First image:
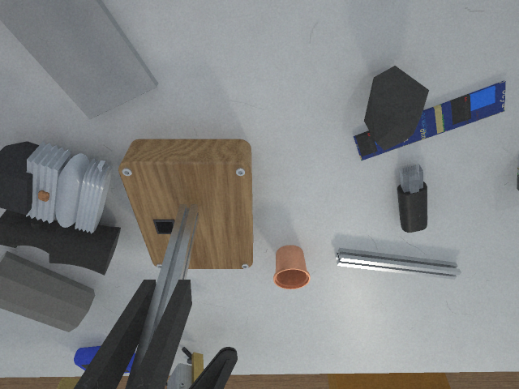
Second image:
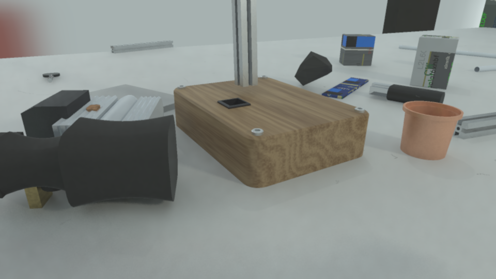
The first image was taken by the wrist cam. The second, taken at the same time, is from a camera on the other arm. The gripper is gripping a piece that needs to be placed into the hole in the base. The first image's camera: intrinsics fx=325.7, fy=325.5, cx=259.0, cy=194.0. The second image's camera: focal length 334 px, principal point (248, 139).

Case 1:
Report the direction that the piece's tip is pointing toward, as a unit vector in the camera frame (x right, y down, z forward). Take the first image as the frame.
[0.00, -0.61, 0.79]
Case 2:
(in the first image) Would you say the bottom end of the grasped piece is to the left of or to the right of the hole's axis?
right
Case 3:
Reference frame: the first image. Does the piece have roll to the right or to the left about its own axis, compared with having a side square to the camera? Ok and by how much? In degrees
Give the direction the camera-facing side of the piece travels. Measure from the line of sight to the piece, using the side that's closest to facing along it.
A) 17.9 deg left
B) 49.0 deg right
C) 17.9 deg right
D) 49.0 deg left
A
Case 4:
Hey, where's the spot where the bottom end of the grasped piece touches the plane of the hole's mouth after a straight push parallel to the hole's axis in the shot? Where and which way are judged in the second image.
(246, 90)
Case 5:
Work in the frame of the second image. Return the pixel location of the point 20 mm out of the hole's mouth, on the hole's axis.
(233, 63)
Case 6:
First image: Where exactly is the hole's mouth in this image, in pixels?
(165, 227)
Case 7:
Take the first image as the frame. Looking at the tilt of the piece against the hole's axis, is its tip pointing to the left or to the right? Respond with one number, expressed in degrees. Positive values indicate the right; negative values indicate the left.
1.3
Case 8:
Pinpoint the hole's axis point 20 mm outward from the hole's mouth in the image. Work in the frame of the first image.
(158, 253)
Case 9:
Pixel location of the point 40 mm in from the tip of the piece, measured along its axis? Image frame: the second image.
(244, 12)
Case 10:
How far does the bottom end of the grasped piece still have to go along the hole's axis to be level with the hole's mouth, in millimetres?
3.1 mm
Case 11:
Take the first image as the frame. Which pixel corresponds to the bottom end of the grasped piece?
(189, 210)
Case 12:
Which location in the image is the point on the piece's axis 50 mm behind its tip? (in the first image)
(171, 281)
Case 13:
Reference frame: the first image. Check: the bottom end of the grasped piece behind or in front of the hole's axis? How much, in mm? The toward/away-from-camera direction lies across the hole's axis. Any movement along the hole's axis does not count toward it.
in front, 23.2 mm
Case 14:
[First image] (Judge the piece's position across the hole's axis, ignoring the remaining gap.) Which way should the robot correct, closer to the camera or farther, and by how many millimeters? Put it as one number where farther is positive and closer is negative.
+23.2 mm
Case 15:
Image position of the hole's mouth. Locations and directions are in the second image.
(233, 101)
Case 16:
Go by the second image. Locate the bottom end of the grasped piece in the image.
(246, 84)
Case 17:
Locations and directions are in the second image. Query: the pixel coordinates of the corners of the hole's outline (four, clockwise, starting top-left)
(220, 100), (237, 98), (247, 102), (230, 105)
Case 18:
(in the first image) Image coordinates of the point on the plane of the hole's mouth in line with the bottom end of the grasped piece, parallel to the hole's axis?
(190, 207)
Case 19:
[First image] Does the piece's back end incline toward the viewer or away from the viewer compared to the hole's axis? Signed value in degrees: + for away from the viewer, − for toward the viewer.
-4.5
